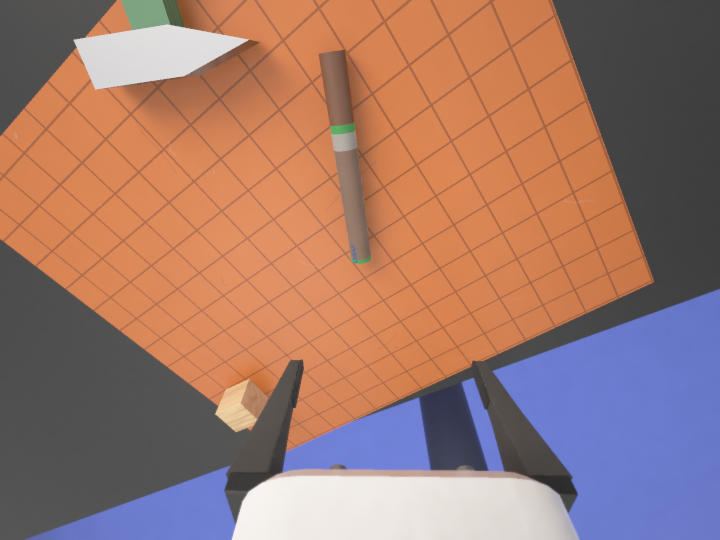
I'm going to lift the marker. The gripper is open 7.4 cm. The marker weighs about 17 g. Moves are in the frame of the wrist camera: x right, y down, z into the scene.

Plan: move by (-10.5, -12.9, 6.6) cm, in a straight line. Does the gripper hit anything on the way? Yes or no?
No

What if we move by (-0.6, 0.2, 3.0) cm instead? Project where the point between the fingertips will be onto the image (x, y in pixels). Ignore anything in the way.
(370, 352)

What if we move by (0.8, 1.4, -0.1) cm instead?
(405, 396)

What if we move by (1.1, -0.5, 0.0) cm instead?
(411, 353)

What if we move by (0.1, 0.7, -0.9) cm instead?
(392, 386)

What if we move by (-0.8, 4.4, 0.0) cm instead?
(368, 464)

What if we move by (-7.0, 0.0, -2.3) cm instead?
(206, 379)

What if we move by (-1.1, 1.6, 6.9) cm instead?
(362, 360)
